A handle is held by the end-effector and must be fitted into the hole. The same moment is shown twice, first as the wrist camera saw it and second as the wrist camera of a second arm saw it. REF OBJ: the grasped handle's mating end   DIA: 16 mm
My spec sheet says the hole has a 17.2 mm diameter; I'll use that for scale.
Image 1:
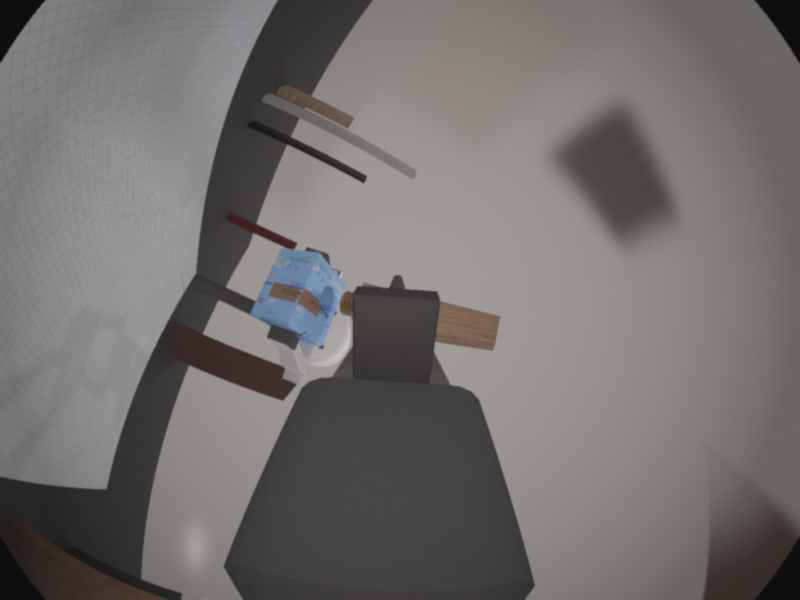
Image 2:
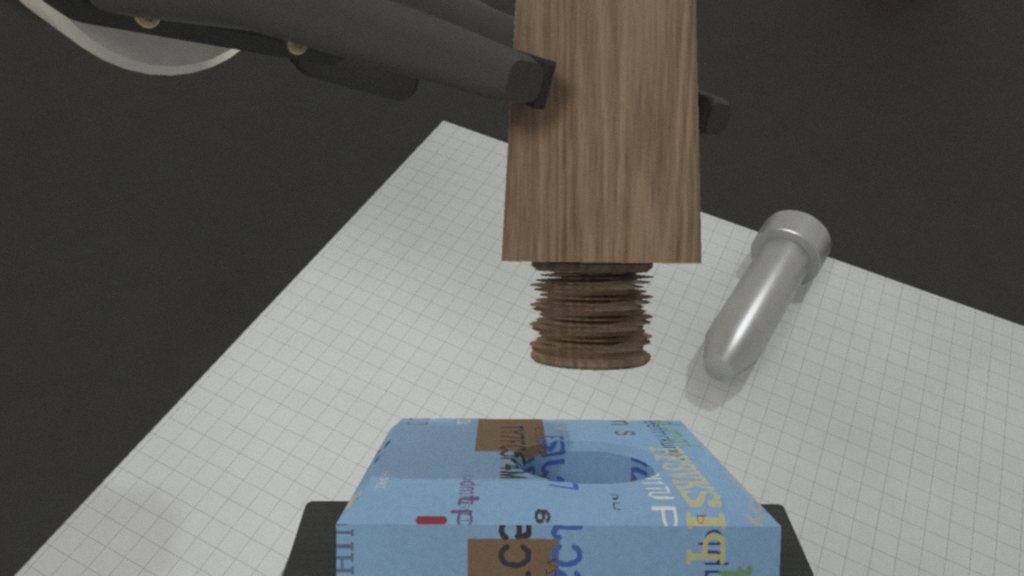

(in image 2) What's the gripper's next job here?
It's lined up and straight, so guide it straight in.
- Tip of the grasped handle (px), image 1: (345, 302)
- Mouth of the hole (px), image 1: (328, 299)
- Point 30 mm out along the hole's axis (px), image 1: (369, 307)
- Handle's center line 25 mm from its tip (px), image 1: (381, 310)
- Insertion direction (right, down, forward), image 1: [-0.93, -0.18, 0.31]
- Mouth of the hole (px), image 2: (587, 460)
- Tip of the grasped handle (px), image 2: (589, 360)
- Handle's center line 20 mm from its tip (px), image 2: (593, 203)
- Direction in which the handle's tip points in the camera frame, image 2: [-0.01, 1.00, 0.08]
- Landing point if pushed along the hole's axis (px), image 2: (587, 460)
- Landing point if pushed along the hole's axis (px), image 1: (328, 299)
